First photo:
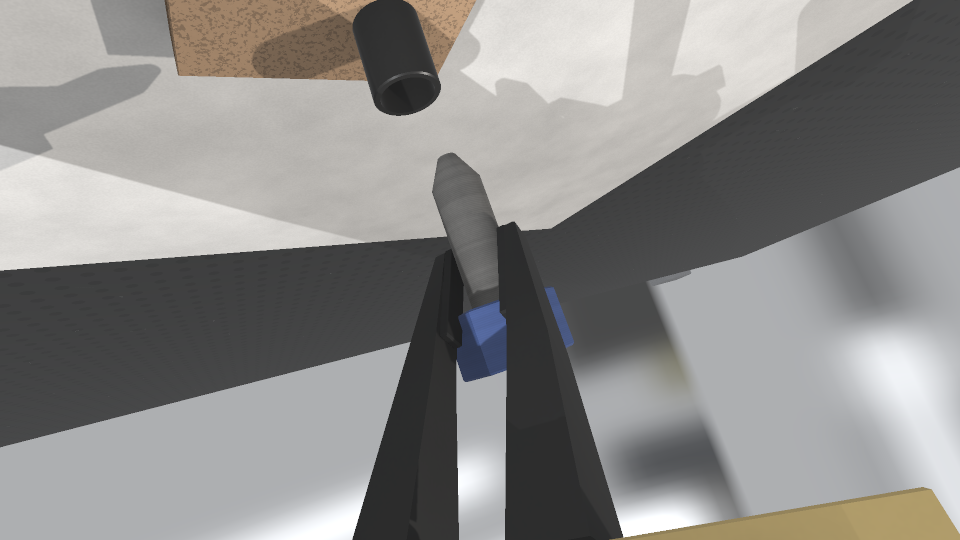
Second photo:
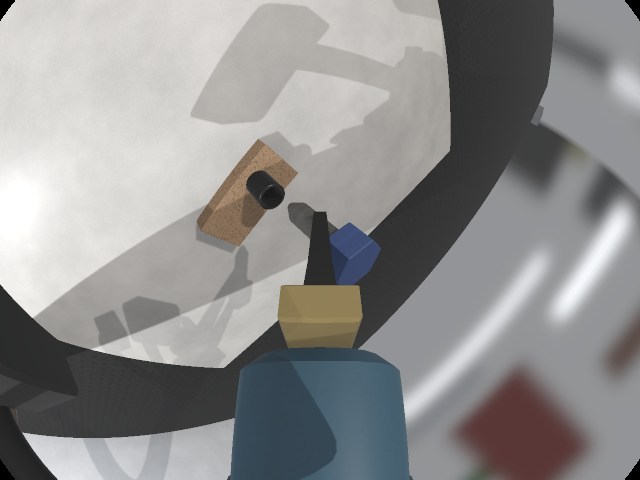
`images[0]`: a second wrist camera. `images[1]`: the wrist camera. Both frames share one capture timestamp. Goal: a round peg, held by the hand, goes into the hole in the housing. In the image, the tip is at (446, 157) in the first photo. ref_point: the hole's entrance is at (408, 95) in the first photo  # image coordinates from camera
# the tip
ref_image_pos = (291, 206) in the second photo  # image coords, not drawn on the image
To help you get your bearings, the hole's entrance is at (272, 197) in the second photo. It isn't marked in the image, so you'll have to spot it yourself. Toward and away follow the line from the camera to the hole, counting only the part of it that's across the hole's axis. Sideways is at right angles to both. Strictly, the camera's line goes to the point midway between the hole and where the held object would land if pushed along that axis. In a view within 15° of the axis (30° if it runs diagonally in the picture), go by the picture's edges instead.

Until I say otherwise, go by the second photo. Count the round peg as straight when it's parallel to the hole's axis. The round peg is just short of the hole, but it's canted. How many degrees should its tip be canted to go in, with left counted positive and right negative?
-3.0°
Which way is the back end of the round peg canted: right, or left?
It's canted right.
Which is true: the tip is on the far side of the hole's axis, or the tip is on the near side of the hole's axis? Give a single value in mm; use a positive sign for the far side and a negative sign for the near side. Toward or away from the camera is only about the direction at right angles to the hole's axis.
-2.2
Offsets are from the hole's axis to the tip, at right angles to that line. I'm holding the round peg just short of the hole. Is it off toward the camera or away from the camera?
It's off toward the camera.
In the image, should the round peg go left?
Yes
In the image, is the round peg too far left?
No
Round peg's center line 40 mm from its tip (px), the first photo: (496, 299)
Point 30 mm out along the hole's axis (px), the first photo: (439, 194)
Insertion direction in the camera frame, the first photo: [-0.30, -0.93, 0.22]
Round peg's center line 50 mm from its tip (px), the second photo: (350, 257)
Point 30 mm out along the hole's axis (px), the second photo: (296, 222)
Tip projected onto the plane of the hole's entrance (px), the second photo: (275, 190)
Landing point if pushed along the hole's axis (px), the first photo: (425, 92)
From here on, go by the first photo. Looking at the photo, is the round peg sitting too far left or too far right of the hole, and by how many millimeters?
Too far right, 4.8 mm
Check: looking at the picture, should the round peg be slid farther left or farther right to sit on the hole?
Farther left
